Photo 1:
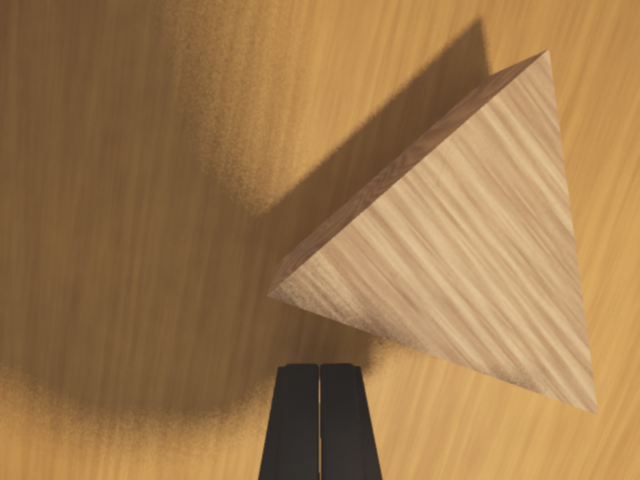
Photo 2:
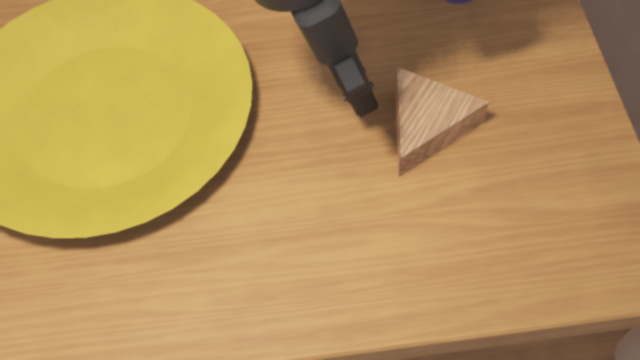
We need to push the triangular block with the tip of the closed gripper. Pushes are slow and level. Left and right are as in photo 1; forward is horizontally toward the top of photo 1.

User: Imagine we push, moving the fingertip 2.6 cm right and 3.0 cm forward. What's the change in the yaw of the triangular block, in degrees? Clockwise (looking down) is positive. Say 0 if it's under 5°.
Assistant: 0
